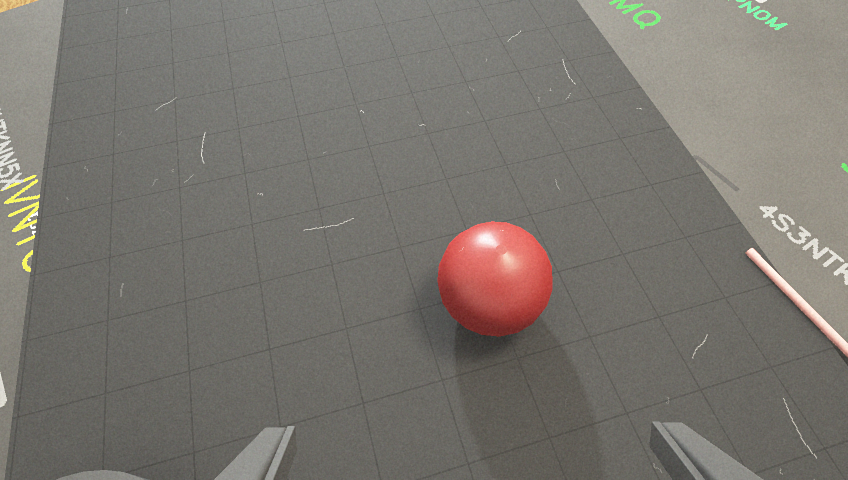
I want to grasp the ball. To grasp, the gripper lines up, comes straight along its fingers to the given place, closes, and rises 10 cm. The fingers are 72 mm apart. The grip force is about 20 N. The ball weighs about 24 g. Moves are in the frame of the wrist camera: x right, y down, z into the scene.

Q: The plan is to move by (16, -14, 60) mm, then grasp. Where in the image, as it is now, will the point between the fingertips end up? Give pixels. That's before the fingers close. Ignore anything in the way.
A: (505, 319)

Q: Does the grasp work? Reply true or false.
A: false

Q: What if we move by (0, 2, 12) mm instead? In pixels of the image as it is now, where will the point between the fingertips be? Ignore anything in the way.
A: (468, 423)
